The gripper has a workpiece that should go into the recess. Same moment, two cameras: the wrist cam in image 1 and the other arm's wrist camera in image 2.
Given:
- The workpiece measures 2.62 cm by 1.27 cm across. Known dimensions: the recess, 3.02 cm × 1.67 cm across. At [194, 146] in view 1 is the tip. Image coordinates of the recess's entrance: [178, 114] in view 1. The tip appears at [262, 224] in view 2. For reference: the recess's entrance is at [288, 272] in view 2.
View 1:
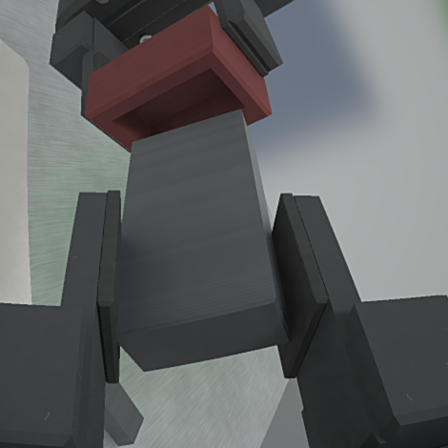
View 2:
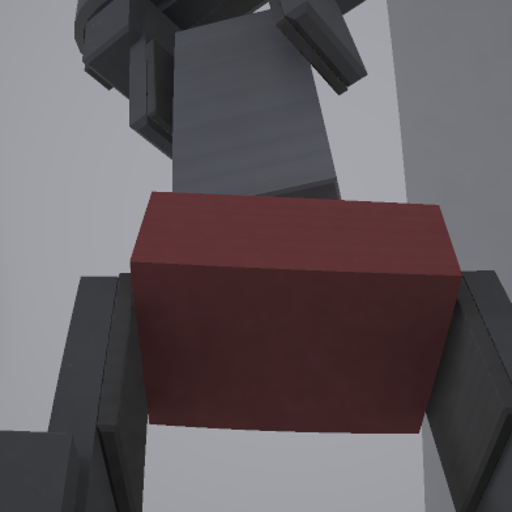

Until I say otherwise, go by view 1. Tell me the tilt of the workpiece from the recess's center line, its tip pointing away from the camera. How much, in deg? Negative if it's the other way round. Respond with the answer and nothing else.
16

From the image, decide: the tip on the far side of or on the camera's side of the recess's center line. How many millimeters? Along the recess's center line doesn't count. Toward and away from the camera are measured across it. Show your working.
View 1: tip at [194, 146], recess at [178, 114]
View 2: tip at [262, 224], recess at [288, 272]
Let g be the gap along the axis, d the offset away from view 1's camera, and s the offset to the right in view 1
s ≈ 3.5 mm
In view 1 it looks 7.7 mm out along the axis: 0.74 g + 0.68 d - 0.01 s = 7.7
In view 2 it looks 7.7 mm out along the axis: 0.61 g - 0.69 d - 0.38 s = 7.7
Solving: g = 12.4 mm, d = -2.1 mm
Final answer: 2.1 mm to the camera's side

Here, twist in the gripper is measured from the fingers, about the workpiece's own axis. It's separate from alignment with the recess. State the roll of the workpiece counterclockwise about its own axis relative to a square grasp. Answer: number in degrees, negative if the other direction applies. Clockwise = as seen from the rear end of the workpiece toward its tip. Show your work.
Across its tip, its midline runs from [144, 161] to [246, 130]
Square in the fingers, that would run from [140, 143] to [247, 148]
So it's rolled about 24° counterclockwise
Final answer: 24

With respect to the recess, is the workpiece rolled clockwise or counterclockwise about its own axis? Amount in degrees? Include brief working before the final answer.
Across its tip, its midline runs from [144, 161] to [246, 130]
Matched to the recess, that would run from [151, 170] to [240, 119]
So it's rolled about 15° clockwise
Final answer: 15 degrees clockwise

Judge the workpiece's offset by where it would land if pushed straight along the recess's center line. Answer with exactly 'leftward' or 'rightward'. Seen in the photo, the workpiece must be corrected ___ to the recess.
leftward
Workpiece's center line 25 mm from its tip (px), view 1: [197, 219]
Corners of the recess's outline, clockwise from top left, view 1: [110, 121], [210, 67], [246, 107], [150, 153]
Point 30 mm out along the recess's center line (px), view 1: [183, 216]
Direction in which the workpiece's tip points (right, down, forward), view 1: [-0.04, -0.60, 0.80]
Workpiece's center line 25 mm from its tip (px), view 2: [251, 122]
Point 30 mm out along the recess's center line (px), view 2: [288, 170]
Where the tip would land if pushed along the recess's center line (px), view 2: [260, 271]
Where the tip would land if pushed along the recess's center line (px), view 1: [191, 107]
